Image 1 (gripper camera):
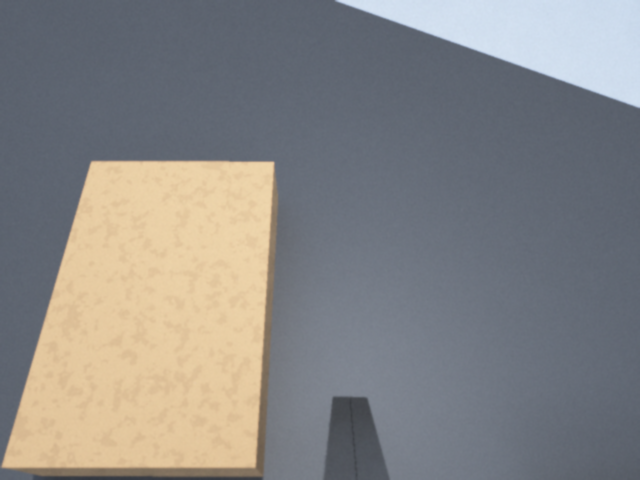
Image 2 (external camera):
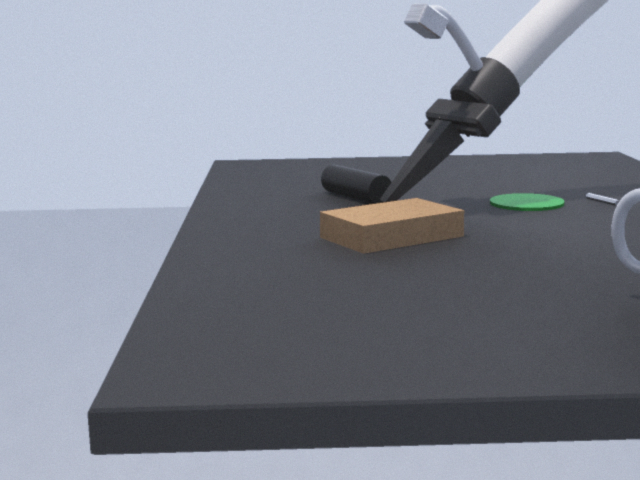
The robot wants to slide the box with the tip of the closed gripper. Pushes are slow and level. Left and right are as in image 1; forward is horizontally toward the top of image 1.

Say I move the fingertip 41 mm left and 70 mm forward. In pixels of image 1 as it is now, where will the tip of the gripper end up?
(247, 234)

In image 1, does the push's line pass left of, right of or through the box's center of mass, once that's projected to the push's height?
Right of it

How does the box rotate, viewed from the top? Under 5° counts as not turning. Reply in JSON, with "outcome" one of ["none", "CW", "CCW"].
{"outcome": "CCW"}

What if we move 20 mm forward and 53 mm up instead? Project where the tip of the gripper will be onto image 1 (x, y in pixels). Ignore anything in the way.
(357, 289)

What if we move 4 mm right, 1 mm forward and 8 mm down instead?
(360, 407)
